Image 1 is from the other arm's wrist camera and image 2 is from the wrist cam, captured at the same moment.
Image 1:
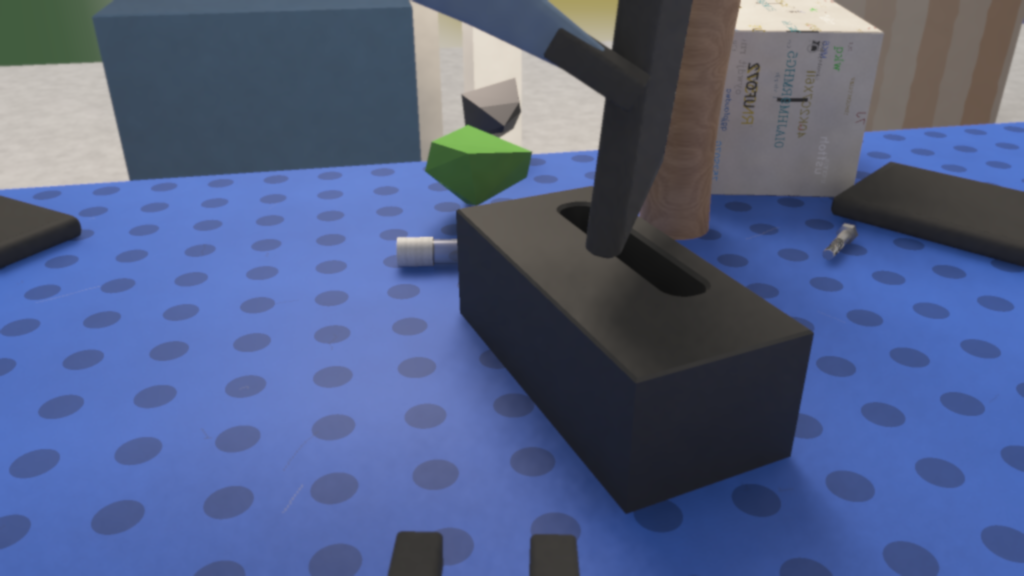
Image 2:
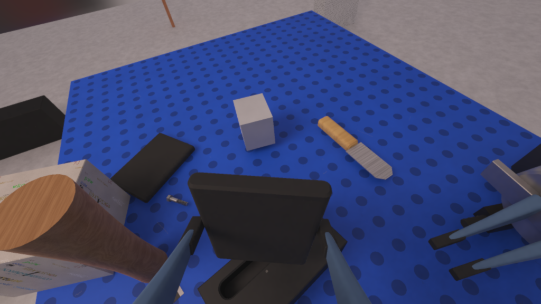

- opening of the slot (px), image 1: (626, 243)

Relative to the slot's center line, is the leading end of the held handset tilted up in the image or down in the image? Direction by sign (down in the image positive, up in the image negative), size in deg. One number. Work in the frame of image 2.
6
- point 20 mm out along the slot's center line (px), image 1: (630, 185)
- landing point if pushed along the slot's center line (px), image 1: (624, 248)
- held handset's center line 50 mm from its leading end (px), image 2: (260, 226)
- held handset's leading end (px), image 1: (627, 202)
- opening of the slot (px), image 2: (258, 260)

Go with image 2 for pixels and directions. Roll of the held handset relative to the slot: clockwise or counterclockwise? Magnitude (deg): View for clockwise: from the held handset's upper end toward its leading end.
clockwise, 44 deg

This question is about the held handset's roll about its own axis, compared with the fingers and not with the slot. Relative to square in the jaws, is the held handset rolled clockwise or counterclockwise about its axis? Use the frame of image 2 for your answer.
clockwise
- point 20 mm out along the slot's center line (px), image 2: (255, 254)

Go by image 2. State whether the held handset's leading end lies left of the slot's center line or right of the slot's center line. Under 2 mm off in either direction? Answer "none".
right

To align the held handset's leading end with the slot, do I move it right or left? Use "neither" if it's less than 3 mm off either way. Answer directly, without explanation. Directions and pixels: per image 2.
left
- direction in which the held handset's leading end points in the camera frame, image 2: [-0.02, 0.70, 0.71]
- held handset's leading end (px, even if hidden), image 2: (260, 255)
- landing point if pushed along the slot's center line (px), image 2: (263, 260)
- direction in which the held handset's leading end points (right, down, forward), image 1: [-0.07, 0.82, 0.57]
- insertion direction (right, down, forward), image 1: [0.00, 0.88, 0.47]

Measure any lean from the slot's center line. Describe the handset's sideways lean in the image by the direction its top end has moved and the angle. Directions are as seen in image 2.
Right, 6°
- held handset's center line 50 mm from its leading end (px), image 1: (653, 44)
